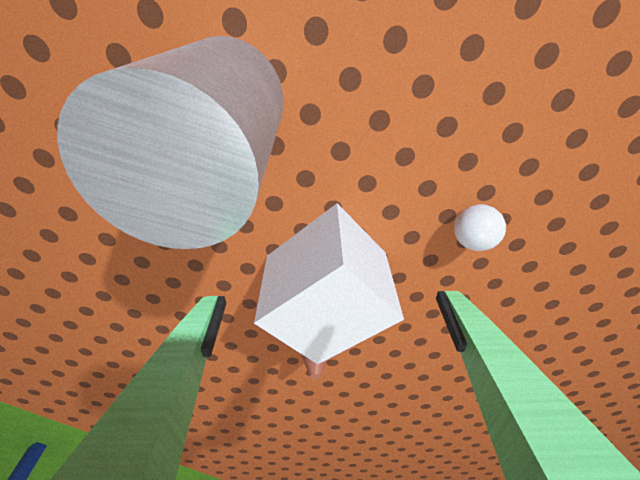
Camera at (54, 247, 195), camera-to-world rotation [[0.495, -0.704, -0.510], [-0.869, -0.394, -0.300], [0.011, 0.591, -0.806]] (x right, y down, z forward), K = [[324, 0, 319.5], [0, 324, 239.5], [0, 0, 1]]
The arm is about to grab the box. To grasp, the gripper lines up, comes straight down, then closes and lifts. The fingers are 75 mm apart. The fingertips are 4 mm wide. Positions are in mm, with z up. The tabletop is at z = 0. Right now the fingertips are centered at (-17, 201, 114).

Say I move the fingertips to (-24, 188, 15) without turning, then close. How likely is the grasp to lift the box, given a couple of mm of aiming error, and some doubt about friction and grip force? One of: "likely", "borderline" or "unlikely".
unlikely

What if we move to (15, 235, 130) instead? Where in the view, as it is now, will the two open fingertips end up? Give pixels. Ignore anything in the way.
(120, 217) and (438, 209)
